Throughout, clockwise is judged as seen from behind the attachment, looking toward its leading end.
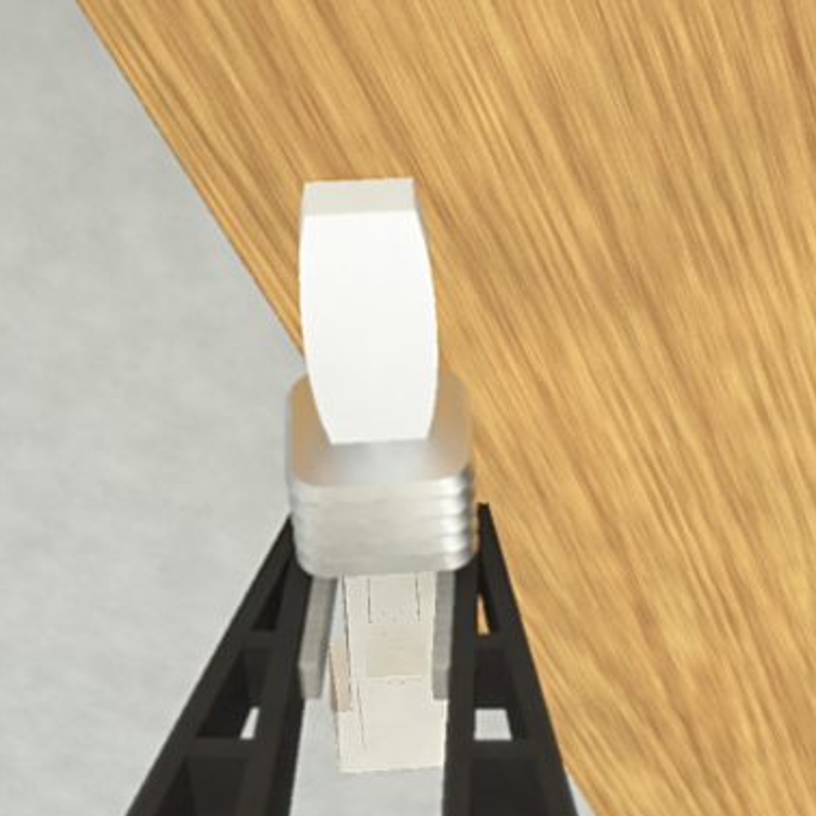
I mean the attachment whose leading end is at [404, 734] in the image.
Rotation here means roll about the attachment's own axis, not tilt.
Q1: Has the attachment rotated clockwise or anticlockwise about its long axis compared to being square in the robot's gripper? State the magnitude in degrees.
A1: Anticlockwise, 6°

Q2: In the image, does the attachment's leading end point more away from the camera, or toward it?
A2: Away

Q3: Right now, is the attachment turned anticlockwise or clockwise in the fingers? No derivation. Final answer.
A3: Anticlockwise
